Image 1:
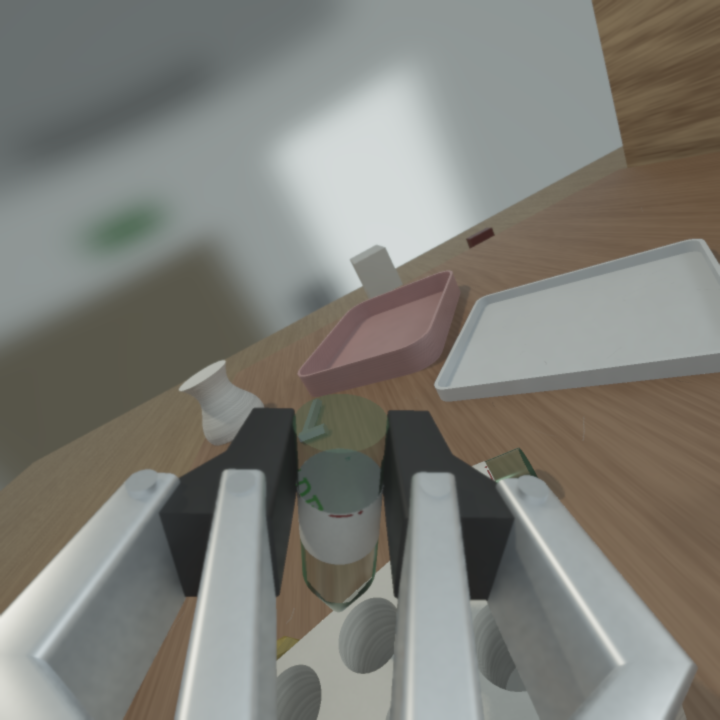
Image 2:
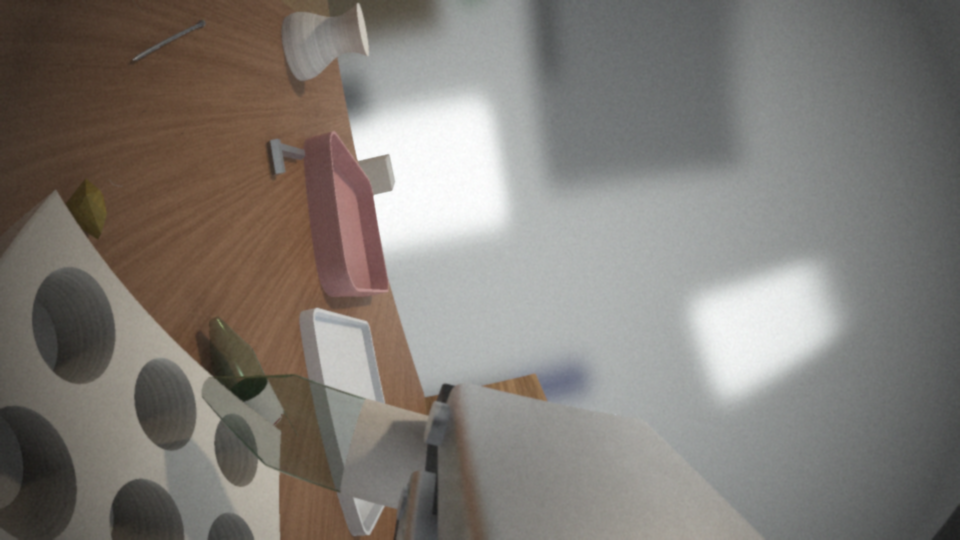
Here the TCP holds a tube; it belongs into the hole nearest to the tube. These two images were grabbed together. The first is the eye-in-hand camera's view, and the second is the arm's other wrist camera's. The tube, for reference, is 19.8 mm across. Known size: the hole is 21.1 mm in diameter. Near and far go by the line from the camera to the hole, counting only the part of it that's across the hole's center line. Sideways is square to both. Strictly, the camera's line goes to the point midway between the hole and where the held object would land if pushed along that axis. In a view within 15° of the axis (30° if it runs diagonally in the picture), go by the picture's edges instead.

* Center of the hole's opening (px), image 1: (369,632)
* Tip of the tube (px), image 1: (338,603)
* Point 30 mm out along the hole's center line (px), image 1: (321,568)
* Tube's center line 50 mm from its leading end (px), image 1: (340,476)
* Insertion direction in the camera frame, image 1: [0.46, 0.82, 0.34]
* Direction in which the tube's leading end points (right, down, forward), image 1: [-0.02, 0.88, 0.47]
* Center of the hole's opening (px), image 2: (167,404)
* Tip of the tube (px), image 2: (207,387)
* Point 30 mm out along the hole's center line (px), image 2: (270,394)
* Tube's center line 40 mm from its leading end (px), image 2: (388,456)
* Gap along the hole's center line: 14.6 mm
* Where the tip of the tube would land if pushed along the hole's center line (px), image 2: (163,392)
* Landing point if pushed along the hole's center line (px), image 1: (361,632)

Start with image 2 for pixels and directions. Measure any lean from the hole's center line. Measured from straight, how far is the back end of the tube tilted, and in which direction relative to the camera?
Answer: 11°, away from the camera

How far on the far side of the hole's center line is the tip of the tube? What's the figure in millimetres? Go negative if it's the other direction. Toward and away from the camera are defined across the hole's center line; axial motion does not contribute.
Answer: -0.8

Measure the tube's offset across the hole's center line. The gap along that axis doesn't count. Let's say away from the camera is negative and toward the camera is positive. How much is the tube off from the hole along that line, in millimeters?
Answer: +0.8 mm

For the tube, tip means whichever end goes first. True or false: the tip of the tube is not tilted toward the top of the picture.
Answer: False

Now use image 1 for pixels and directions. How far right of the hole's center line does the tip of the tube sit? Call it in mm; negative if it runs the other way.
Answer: -1.8

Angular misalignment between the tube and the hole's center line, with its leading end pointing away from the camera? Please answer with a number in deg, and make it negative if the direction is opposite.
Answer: 22

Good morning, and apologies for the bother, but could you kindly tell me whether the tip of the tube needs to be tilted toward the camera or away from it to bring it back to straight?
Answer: Toward
